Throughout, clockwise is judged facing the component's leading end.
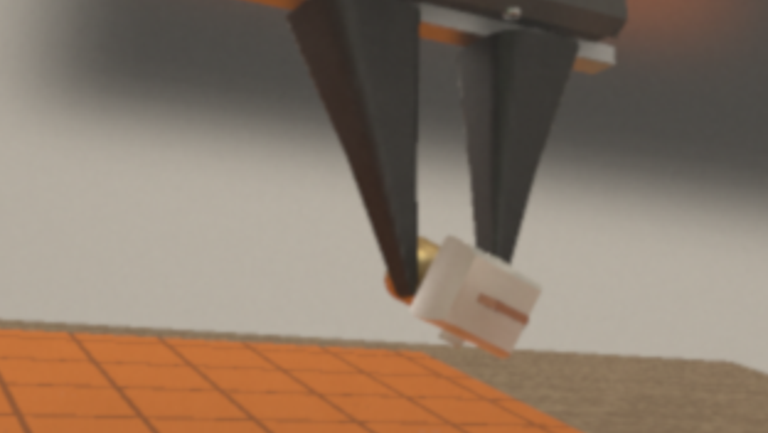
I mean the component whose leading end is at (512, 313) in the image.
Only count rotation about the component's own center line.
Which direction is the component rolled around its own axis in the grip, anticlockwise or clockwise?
clockwise
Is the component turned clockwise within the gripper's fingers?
yes
